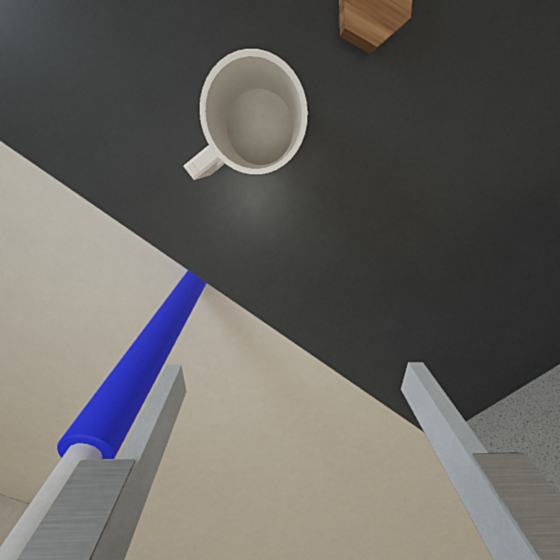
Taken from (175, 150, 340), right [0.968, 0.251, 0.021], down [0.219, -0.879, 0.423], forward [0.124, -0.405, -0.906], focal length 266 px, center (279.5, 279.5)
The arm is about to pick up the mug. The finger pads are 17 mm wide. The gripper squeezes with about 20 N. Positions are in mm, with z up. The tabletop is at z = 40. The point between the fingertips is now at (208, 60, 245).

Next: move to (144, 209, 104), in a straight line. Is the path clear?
Yes.
